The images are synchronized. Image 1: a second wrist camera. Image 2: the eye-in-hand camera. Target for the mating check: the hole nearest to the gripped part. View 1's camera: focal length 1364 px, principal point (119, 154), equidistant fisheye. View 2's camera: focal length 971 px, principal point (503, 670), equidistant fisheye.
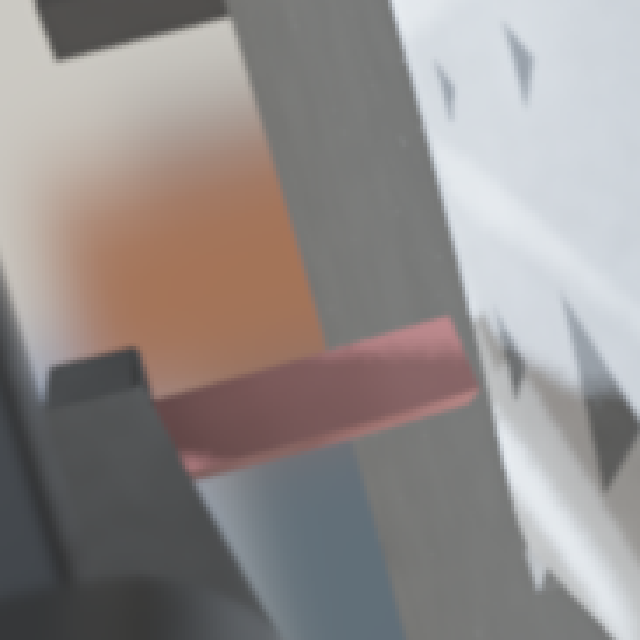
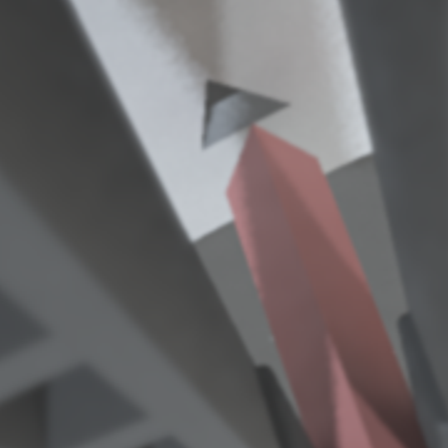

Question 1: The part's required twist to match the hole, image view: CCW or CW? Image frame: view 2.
CCW
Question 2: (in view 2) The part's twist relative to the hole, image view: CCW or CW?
CW
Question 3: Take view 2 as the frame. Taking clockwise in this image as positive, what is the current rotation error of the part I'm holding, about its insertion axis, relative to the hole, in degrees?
+12°
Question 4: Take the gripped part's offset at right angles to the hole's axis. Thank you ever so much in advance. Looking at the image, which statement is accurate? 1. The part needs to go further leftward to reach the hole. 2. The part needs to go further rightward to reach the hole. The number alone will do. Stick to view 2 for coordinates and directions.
1
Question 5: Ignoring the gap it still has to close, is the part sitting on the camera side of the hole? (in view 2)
No
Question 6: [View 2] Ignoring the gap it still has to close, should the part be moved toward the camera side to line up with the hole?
Yes
